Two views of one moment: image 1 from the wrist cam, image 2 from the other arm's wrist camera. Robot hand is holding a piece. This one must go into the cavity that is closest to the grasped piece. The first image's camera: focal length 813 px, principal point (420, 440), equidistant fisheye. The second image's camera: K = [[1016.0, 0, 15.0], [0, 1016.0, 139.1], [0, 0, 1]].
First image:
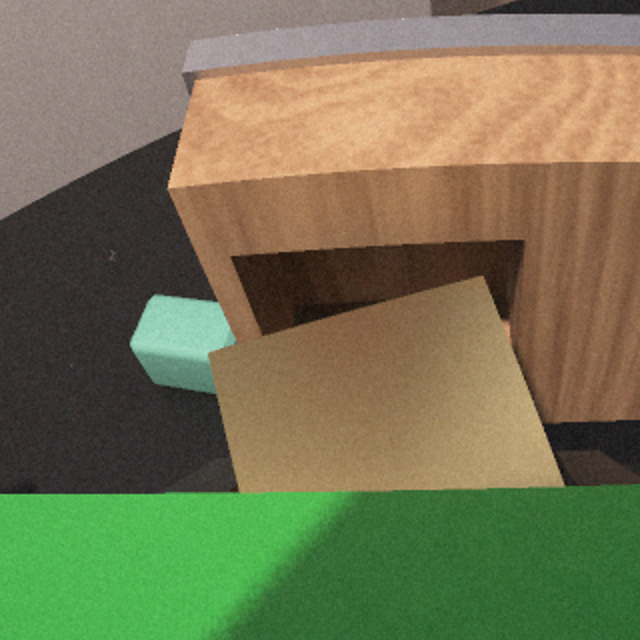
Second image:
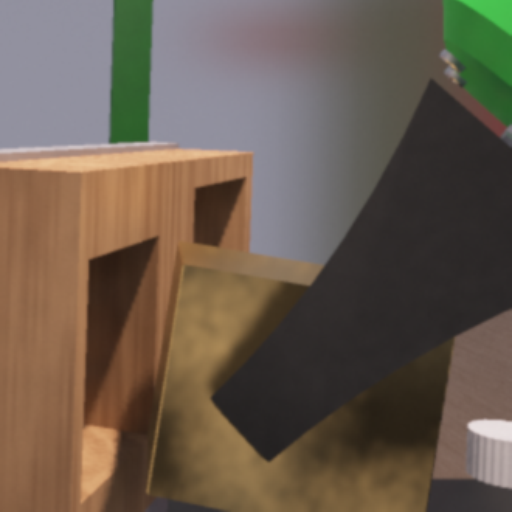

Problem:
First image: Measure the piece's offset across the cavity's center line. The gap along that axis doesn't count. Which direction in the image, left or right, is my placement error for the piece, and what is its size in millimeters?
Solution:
Left, 5.6 mm
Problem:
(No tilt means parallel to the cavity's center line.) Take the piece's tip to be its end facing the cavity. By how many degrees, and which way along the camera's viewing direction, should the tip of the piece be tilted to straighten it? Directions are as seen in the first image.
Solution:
5° away from the camera
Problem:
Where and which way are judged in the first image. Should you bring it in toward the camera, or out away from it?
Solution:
Out away from it
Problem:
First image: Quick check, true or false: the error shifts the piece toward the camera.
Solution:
True
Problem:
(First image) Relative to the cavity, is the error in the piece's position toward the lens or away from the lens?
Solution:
Toward the lens
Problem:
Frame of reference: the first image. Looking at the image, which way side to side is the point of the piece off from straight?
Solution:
Left
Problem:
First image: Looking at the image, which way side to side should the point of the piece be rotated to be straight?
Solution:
Right
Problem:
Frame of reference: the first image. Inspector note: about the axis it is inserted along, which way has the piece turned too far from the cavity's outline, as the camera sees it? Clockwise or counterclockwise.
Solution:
clockwise
